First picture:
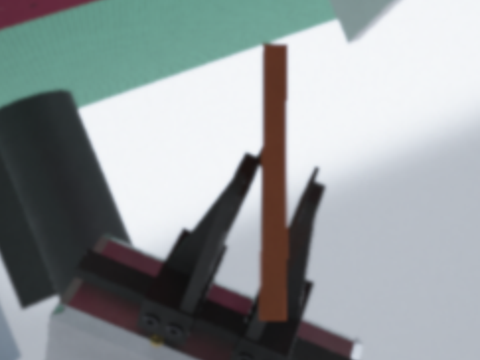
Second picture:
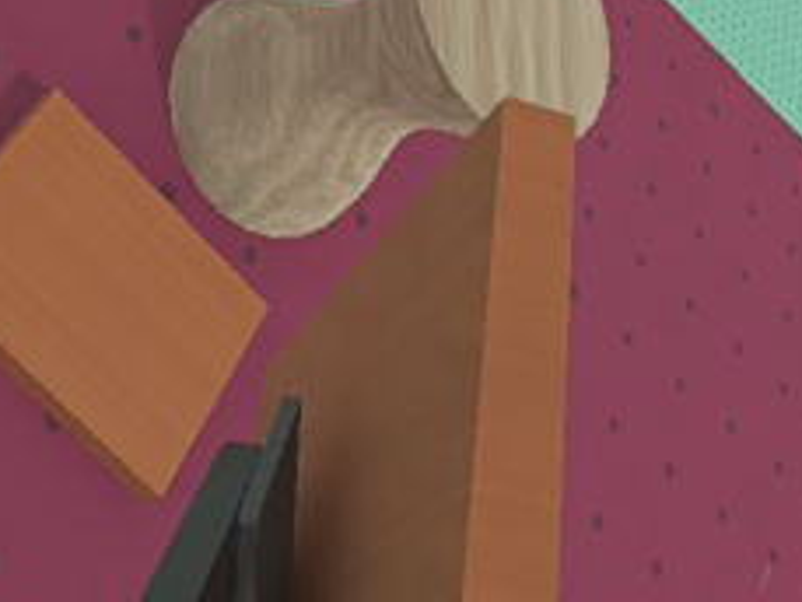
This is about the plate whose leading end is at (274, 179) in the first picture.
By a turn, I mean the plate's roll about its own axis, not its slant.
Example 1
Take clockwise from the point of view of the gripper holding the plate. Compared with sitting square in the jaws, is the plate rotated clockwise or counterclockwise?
clockwise

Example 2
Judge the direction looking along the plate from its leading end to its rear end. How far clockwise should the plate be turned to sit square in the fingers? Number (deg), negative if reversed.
+23

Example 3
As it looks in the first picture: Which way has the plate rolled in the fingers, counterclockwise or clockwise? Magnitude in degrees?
counterclockwise, 23°
